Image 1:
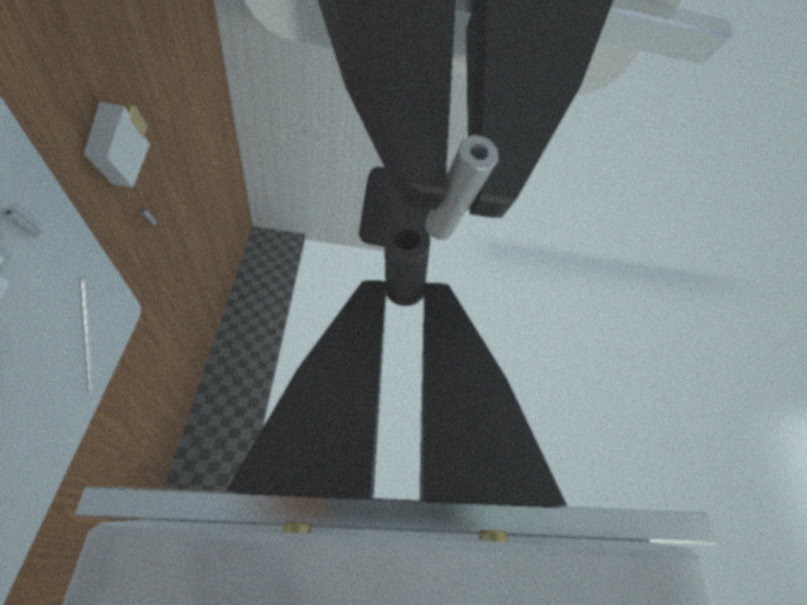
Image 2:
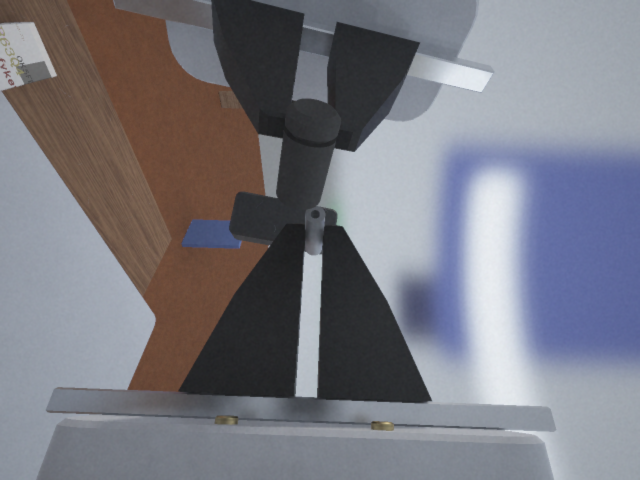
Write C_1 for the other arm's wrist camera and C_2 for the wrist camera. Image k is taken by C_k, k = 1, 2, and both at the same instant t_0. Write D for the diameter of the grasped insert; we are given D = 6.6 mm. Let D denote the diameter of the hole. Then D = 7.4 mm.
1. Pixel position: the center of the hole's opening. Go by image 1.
(407, 239)
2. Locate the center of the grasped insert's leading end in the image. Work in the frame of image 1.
(439, 226)
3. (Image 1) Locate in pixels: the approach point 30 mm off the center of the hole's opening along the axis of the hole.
(411, 133)
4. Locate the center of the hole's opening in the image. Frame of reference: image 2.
(298, 194)
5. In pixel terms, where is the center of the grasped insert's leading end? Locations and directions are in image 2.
(315, 214)
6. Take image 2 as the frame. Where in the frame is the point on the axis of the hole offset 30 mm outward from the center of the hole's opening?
(285, 263)
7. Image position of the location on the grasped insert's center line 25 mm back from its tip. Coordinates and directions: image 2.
(313, 248)
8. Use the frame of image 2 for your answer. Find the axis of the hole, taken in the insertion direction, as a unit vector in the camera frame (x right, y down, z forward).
[0.20, -0.68, -0.71]
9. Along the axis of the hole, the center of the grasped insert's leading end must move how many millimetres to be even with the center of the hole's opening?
13.0 mm
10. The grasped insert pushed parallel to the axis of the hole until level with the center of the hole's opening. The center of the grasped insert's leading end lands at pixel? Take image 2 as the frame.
(323, 181)
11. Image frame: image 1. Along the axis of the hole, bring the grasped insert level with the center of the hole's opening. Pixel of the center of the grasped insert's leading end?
(434, 264)
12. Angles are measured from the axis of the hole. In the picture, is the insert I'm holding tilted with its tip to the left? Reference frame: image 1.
Yes
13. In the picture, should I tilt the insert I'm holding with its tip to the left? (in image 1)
No
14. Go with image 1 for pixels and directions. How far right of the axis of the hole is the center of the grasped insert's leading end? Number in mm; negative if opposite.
7.5
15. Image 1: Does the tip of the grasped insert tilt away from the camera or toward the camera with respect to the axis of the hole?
away
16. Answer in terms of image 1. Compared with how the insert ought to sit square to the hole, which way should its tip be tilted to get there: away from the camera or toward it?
Toward it
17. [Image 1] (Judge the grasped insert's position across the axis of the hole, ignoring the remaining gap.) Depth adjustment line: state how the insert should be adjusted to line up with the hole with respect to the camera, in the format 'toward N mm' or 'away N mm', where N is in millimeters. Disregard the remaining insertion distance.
away 7.6 mm
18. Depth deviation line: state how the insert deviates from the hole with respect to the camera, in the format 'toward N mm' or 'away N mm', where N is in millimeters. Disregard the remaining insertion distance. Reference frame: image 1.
toward 7.6 mm
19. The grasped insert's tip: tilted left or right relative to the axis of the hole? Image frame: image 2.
left
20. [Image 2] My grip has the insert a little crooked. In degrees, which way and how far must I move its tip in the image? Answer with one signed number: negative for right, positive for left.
-7°
